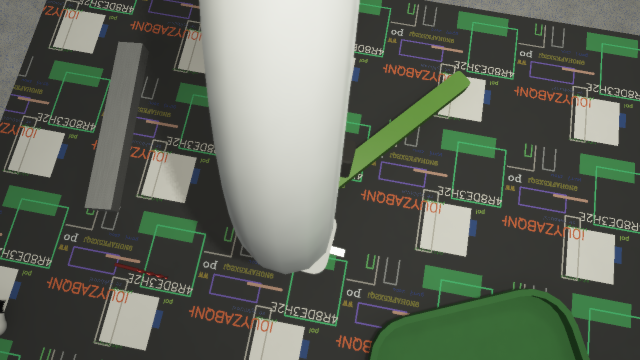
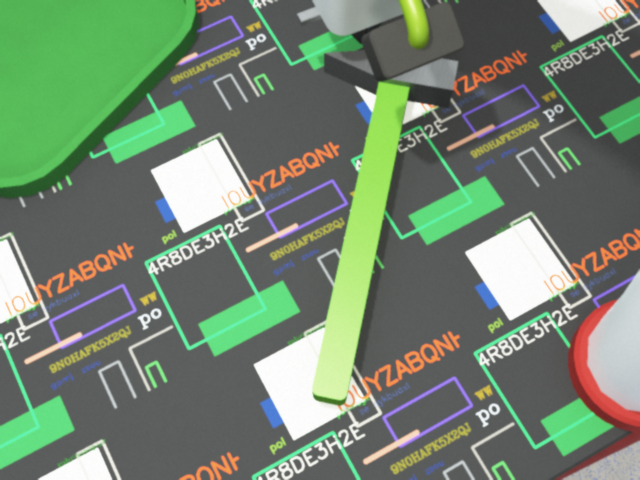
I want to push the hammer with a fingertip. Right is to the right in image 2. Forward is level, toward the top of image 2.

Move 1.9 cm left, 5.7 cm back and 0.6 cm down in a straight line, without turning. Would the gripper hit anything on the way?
Yes.
